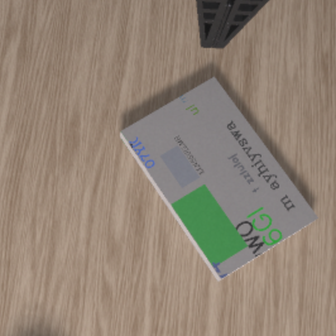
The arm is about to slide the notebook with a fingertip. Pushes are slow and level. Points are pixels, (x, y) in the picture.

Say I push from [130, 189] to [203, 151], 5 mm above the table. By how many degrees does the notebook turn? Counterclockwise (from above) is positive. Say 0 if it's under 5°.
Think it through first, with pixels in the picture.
In the picture, it goes mostly right.
The center of mass is at [216, 176].
The push's line passes above the center of mass.
Pushing right, above the center of mass, turns it clockwise.
Answer: -30
